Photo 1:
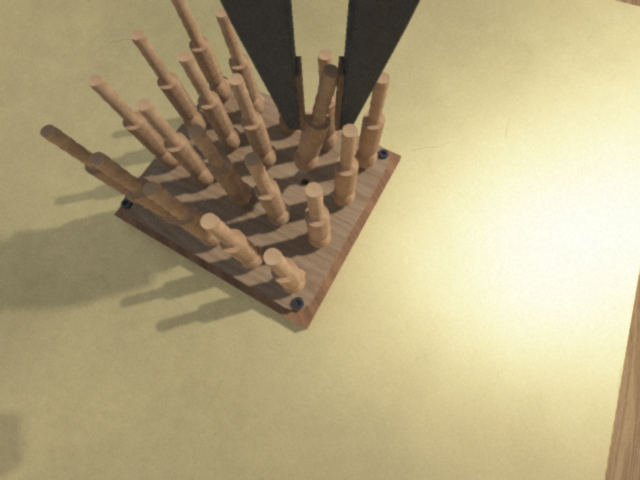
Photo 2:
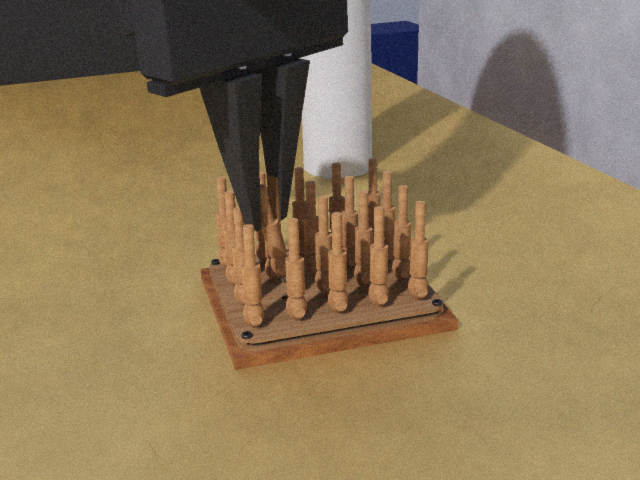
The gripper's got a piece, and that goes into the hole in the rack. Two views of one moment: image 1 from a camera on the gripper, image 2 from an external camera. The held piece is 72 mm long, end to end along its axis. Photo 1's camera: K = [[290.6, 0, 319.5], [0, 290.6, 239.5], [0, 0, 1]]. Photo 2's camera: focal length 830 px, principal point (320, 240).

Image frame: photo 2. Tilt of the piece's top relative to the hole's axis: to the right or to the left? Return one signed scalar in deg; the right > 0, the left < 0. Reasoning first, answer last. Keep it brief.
Bottom at (285, 281)
50 mm back along its center line: (267, 216)
If it were straight, that would be at (282, 209)
The difference has a component of 14.7 px to the left
At about 1.63 px/mm, that's 14.7 / 1.63 = 9.0 mm
Its top leans asin(9.0 / 50) = 10° that way, so its bottom points to the right
Answer: -10

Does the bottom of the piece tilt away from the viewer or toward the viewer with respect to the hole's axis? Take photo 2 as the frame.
away
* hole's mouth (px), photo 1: (304, 181)
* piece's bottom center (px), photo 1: (302, 171)
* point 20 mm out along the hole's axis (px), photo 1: (301, 164)
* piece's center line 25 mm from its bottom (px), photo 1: (309, 146)
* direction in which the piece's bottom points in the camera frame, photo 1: [-0.20, 0.27, 0.94]
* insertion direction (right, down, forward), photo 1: [0.04, 0.28, 0.96]
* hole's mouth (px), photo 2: (285, 297)
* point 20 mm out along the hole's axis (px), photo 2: (284, 270)
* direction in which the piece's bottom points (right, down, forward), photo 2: [0.19, 0.81, 0.55]
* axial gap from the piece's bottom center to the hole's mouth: 12.1 mm
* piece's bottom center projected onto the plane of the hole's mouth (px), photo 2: (286, 297)
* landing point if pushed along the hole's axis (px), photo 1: (304, 181)

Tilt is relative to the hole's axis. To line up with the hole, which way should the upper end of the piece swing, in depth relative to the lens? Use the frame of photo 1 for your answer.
Away from the lens

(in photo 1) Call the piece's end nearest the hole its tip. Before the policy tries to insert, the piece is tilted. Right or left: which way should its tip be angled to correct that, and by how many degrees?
Right, 13 degrees

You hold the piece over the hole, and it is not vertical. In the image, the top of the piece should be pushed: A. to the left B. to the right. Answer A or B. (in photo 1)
A
